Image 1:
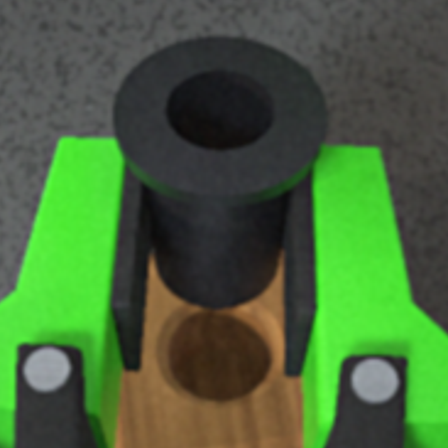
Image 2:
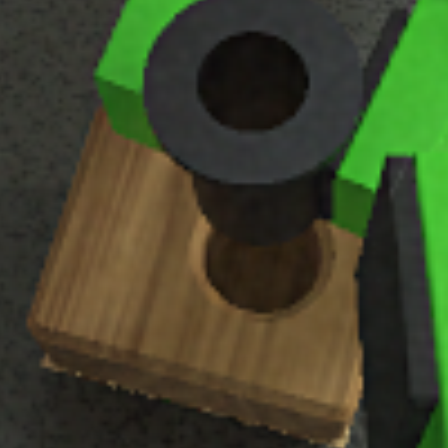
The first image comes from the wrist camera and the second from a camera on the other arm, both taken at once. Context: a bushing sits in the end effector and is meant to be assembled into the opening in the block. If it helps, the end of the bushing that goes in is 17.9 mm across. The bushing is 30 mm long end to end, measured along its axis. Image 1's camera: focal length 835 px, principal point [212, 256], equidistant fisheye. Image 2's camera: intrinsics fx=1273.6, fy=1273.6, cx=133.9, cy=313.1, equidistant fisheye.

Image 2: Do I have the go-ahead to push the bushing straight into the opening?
Yes. It's lined up and straight, so push it straight in.
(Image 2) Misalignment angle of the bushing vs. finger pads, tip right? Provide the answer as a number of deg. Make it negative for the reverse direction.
0.0
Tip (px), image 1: [217, 253]
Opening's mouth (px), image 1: [220, 348]
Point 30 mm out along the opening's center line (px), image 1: [215, 252]
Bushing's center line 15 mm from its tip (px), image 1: [218, 188]
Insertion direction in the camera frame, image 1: [0.03, 0.54, 0.84]
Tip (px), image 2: [261, 181]
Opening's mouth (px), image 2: [262, 251]
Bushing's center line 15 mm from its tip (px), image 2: [257, 135]
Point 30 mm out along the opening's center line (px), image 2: [262, 182]
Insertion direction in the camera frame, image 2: [0.09, 0.25, 0.96]
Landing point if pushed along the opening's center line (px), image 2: [261, 250]
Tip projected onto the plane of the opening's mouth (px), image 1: [221, 348]
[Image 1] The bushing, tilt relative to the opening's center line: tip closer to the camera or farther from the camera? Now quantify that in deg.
0.1° farther
